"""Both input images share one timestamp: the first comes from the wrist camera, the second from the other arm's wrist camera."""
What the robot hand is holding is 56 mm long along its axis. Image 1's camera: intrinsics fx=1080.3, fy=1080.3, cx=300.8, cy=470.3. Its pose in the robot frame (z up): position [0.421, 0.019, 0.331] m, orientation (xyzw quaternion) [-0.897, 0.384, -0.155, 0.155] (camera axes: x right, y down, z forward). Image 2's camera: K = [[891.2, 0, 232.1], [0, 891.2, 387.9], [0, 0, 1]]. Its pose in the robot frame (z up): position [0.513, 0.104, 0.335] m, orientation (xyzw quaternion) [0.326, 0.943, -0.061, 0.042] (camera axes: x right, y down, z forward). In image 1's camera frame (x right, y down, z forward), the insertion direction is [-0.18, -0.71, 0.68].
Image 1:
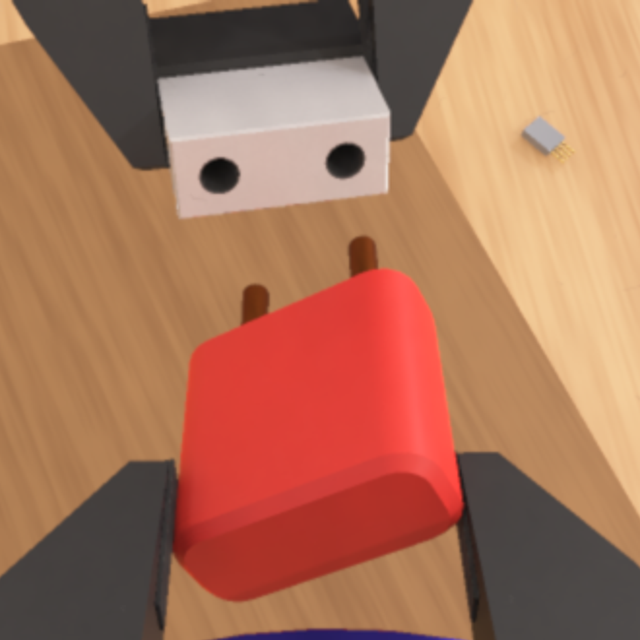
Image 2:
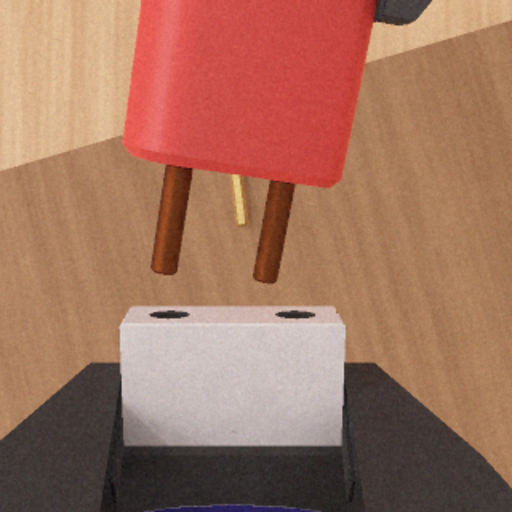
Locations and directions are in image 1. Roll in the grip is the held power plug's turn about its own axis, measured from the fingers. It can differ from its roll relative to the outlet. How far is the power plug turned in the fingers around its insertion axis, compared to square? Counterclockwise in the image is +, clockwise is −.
26°

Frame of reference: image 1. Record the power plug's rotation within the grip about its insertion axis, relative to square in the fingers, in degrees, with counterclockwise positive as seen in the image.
+26°

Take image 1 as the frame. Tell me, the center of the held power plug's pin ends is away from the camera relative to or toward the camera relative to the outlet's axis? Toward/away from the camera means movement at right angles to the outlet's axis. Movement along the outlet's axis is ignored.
away

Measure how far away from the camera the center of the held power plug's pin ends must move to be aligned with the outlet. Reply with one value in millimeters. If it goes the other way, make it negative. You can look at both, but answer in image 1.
-16.9

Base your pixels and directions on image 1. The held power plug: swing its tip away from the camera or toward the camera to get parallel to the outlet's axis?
toward

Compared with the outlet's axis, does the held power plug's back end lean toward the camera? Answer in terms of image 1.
yes

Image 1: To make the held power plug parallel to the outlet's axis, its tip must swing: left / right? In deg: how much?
9° left

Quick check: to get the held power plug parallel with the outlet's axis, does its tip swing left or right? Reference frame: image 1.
left

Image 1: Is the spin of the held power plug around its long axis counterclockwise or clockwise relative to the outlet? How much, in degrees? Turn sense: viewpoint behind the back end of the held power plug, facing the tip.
26° counterclockwise

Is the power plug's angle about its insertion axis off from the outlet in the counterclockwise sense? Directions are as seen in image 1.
Yes.

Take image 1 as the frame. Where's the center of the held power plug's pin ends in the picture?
(307, 269)

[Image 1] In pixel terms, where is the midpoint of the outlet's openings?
(282, 168)

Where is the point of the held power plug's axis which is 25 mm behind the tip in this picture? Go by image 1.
(310, 373)

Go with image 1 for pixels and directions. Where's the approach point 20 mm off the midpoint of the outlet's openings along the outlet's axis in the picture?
(307, 245)

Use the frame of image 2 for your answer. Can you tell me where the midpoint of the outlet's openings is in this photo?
(232, 314)

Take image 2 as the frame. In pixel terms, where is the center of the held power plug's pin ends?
(215, 277)

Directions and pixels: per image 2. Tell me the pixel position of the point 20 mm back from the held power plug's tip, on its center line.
(235, 156)

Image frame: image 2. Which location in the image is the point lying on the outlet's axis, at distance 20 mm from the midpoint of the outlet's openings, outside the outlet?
(232, 178)

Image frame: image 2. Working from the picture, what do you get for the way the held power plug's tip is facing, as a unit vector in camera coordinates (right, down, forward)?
[-0.17, 0.94, 0.29]

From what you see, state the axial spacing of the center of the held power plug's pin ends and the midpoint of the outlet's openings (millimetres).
3.0

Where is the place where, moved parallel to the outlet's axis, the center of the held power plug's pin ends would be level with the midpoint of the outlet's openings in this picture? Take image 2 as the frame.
(215, 295)

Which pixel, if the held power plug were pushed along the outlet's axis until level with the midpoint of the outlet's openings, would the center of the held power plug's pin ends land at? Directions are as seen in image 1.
(304, 258)

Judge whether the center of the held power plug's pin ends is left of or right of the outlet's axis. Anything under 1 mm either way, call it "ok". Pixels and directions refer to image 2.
left

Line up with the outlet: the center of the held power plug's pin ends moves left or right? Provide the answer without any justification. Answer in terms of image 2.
right
